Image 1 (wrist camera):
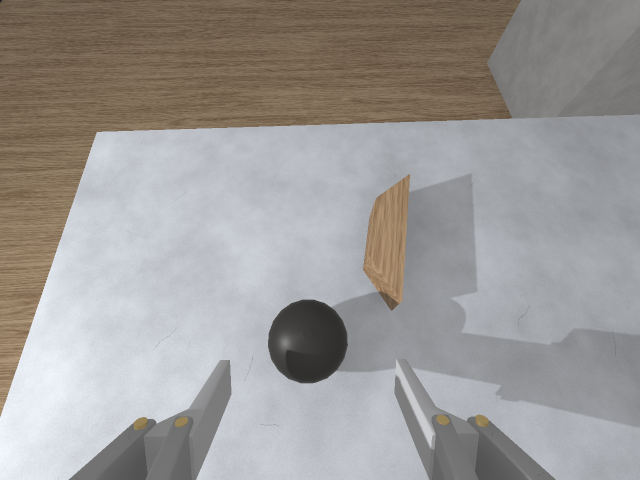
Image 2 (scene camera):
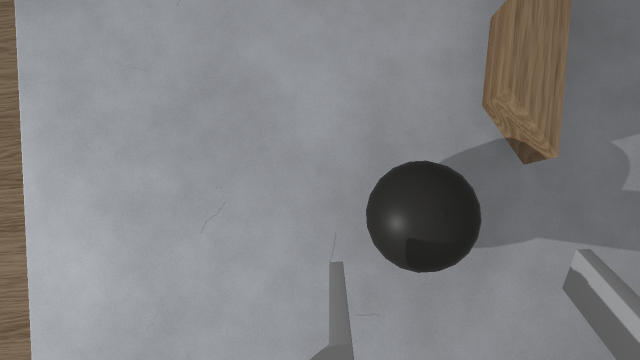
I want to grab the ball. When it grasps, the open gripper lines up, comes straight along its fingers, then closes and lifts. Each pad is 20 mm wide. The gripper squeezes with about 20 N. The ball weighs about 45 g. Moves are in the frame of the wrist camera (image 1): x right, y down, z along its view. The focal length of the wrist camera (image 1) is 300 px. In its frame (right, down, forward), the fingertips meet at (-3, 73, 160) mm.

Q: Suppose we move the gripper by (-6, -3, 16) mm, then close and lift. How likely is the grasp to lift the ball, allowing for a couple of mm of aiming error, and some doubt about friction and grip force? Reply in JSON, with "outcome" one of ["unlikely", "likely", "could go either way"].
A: {"outcome": "unlikely"}

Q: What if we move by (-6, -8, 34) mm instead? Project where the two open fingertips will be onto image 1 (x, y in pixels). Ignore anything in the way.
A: (237, 340) and (372, 340)

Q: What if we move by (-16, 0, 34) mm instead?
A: (221, 353) and (357, 352)

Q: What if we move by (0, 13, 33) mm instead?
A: (246, 373) and (382, 373)
